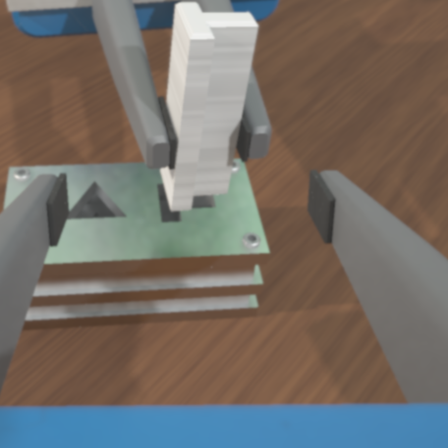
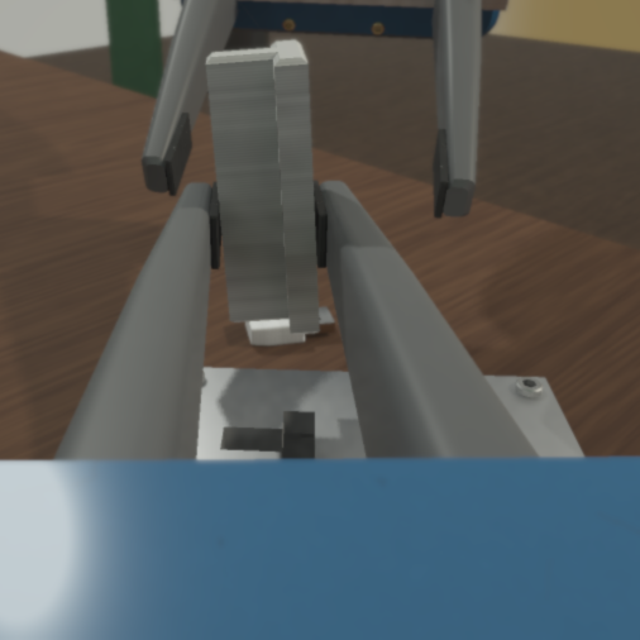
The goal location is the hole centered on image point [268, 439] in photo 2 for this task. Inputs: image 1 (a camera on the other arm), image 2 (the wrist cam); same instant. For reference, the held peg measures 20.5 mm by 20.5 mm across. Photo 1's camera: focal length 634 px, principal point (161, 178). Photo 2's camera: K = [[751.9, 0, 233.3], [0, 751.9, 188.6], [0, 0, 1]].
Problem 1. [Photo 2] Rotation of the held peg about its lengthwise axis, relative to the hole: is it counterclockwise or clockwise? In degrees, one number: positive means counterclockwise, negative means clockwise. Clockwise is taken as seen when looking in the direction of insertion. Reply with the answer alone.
5
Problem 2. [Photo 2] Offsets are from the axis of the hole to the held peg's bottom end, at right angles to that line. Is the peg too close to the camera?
No.
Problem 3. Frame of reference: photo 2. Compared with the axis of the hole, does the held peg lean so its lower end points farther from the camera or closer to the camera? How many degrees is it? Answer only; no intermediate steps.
farther, 1 degree
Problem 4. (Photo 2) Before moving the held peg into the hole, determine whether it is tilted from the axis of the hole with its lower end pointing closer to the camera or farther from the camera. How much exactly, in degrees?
farther, 1 degree
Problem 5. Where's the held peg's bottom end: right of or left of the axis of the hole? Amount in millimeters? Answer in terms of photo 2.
right, 1.5 mm
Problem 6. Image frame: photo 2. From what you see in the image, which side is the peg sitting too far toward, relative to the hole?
The right
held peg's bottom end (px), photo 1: (194, 191)
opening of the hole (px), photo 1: (186, 201)
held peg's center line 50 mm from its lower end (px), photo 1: (213, 60)
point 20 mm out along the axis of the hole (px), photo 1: (189, 161)
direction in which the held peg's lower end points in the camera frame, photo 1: [-0.07, 0.76, 0.64]
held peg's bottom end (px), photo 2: (273, 314)
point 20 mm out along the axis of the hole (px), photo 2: (267, 364)
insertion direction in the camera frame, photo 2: [0.03, 0.94, 0.35]
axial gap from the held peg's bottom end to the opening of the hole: 22.1 mm
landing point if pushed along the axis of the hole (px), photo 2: (273, 392)
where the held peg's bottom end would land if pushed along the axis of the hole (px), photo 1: (191, 235)
